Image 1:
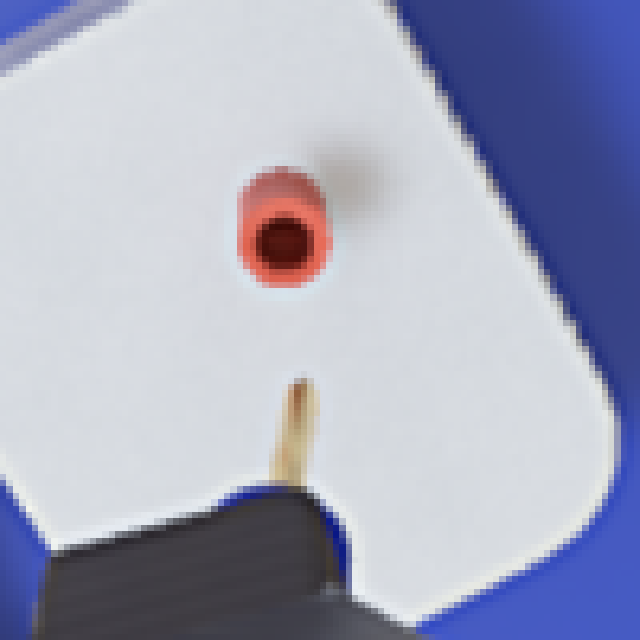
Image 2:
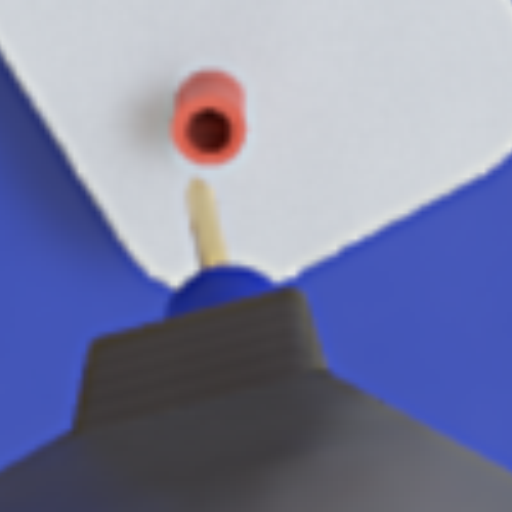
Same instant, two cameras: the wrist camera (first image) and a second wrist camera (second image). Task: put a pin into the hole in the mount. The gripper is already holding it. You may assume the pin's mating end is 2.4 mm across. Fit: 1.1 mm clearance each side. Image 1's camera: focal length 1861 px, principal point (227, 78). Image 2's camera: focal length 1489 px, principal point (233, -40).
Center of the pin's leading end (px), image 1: (305, 378)
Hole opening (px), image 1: (284, 244)
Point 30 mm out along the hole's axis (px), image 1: (299, 399)
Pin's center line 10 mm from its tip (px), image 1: (294, 438)
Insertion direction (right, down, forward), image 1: [0.00, -0.22, 0.97]
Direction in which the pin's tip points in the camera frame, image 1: [0.11, -0.21, 0.97]
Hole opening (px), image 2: (209, 131)
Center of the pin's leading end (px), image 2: (195, 177)
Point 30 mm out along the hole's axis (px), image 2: (203, 264)
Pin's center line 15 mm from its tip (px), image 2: (212, 254)
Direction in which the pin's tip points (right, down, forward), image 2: [-0.11, -0.23, 0.97]
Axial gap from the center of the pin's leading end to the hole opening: 19 mm
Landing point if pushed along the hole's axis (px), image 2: (200, 102)
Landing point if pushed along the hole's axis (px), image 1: (294, 280)
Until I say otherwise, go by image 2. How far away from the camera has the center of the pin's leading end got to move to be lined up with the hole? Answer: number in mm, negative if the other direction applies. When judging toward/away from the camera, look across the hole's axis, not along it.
3
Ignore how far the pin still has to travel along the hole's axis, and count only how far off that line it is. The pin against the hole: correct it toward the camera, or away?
away
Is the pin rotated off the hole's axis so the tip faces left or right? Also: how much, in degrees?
6° left
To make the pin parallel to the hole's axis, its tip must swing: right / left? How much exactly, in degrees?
6° right
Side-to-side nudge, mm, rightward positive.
1 mm
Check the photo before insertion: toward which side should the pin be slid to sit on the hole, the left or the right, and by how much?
The right, 1 mm
